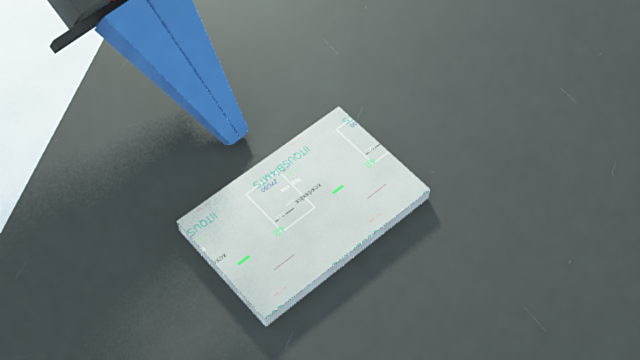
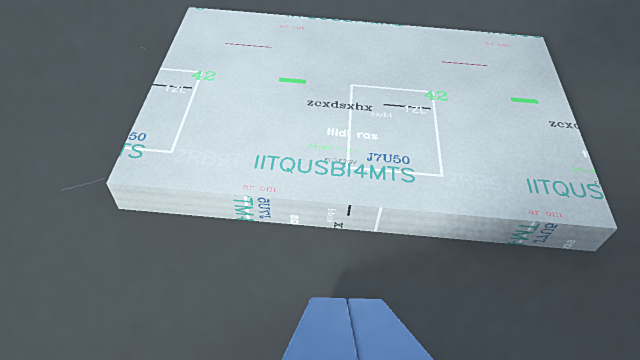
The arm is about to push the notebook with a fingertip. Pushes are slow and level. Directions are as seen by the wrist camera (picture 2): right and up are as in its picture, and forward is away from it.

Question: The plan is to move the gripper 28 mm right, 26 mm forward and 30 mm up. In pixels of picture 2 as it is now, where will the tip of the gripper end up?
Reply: (439, 180)

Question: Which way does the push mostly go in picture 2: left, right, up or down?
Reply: up

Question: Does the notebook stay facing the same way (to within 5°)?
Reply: No
